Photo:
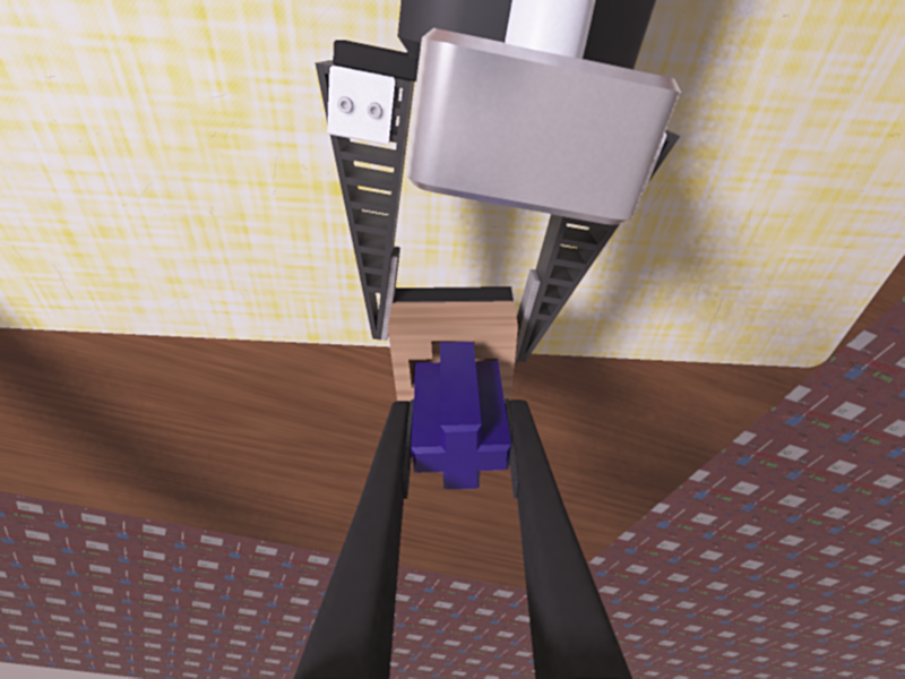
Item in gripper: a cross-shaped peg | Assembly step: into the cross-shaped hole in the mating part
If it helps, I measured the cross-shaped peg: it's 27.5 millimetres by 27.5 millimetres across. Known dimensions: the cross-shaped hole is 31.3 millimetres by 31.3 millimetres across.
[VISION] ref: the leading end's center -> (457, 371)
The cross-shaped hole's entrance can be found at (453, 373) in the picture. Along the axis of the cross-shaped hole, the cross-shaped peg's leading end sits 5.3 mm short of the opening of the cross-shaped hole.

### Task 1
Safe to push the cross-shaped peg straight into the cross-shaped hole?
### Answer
No. Tilt the cross-shaped peg's rear end 3 degrees away from the camera, pivoting on its leading end. Move the cross-shaped peg 6.3 mm away from the camera. Then push it straight in.

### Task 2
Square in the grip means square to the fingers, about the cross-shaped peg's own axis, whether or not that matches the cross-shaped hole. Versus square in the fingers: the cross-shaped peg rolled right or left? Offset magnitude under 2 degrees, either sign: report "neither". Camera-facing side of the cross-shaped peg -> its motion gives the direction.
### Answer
neither

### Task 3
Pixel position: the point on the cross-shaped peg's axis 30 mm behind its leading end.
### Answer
(460, 439)

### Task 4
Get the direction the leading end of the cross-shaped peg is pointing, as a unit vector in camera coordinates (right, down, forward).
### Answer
[-0.02, -0.61, 0.79]

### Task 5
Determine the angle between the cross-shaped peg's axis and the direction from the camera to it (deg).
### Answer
41 degrees

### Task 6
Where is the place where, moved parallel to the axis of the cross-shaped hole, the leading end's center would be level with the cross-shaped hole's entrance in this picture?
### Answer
(457, 360)

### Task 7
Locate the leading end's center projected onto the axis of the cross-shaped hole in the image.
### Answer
(453, 384)
